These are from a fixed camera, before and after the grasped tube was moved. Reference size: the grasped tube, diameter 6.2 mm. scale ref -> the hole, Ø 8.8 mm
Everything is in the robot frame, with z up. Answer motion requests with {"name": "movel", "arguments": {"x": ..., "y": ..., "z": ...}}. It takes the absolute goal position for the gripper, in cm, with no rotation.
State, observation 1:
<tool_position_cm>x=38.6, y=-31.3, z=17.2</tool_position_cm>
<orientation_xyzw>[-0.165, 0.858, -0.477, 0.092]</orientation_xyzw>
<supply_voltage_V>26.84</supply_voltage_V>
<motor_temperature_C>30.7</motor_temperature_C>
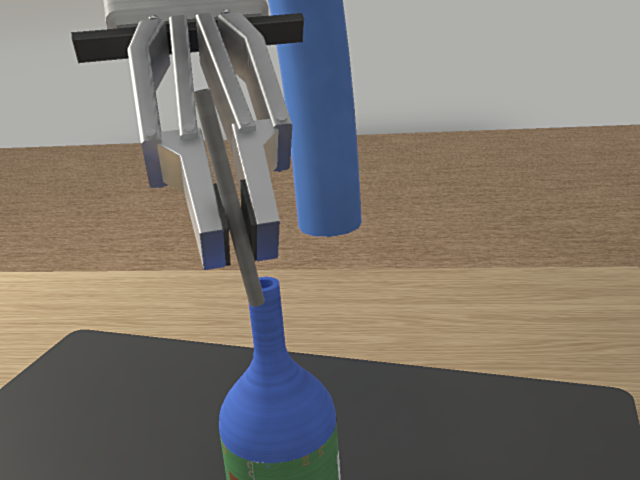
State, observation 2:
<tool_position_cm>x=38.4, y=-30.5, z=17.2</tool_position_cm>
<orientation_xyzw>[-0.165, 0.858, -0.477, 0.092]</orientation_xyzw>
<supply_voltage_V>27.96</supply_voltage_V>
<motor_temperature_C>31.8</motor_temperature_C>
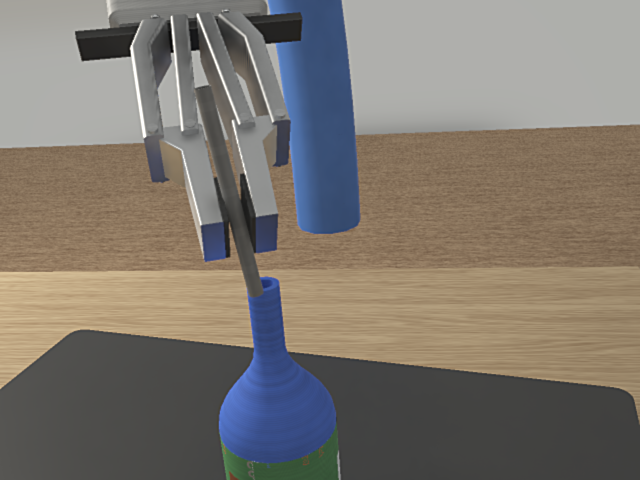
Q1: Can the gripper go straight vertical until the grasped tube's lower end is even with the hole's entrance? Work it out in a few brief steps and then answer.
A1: Now at x=38.4, y=-30.5, z=17.2
Move by x=0.0, y=0.0, z=-0.1
x: 38.4 + 0.0 = 38.4
y: -30.5 + 0.0 = -30.5
z: 17.2 - 0.1 = 17.1
=> {"name": "movel", "arguments": {"x": 38.4, "y": -30.5, "z": 17.1}}
